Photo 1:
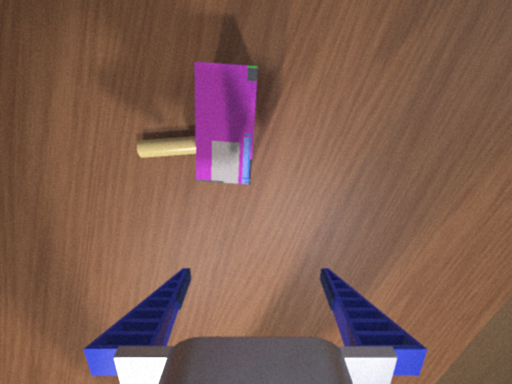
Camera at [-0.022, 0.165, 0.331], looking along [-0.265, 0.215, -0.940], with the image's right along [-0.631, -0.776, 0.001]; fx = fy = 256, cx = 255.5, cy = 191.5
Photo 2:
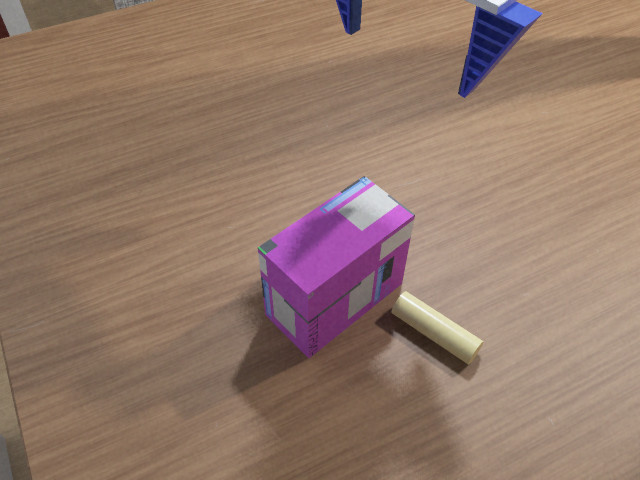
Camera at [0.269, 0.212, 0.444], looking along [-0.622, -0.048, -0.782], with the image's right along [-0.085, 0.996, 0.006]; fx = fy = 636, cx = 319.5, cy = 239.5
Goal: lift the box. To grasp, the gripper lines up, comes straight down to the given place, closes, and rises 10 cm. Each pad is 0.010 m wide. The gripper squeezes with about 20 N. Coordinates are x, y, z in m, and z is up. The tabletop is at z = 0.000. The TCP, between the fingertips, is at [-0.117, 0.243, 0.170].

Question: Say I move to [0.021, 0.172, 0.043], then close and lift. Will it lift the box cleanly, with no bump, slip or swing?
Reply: Yes.

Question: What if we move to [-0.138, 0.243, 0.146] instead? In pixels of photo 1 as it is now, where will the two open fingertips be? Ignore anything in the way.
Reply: [214, 270] and [326, 270]

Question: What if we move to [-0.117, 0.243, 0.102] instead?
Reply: [207, 229] and [304, 229]
